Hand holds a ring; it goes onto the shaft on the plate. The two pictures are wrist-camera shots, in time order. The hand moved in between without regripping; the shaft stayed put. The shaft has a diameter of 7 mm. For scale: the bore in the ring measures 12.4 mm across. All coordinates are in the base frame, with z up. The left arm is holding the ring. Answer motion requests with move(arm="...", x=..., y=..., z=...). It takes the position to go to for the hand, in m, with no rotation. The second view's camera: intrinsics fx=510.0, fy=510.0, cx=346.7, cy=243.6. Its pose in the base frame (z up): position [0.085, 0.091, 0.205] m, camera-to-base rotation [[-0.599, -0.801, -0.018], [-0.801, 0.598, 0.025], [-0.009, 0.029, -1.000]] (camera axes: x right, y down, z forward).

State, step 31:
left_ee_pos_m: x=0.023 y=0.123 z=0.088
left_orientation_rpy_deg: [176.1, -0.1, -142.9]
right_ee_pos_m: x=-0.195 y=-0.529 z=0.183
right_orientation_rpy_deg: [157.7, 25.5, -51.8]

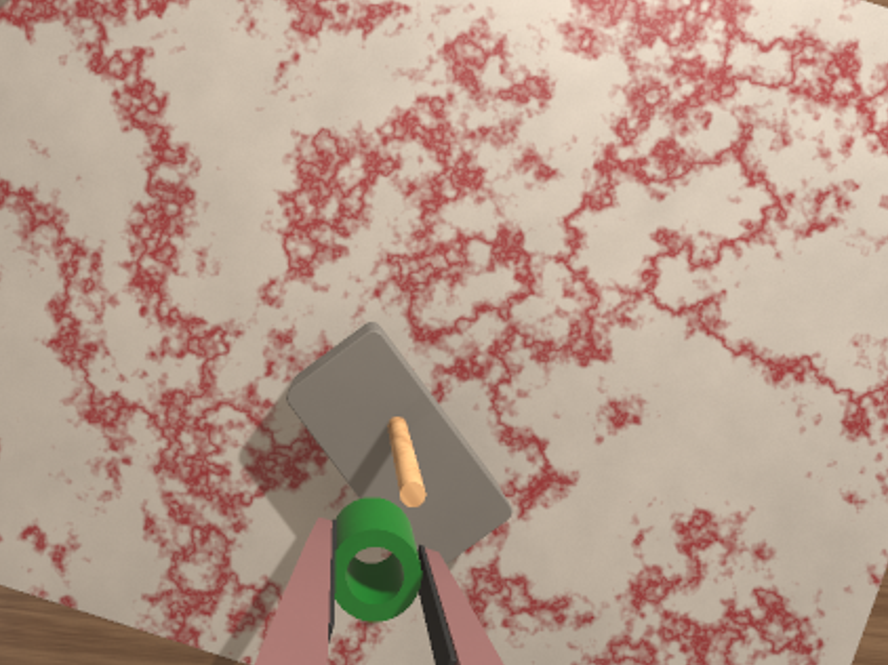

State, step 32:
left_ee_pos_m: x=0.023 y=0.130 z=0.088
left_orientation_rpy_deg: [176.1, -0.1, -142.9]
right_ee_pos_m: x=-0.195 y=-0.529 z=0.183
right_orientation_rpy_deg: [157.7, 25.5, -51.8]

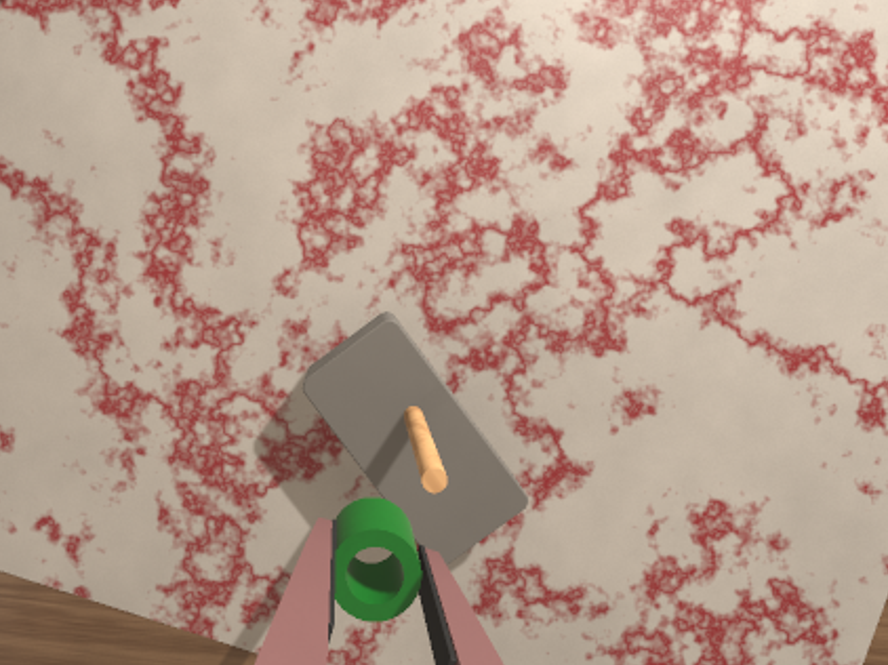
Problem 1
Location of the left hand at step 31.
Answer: x=0.023 y=0.123 z=0.088
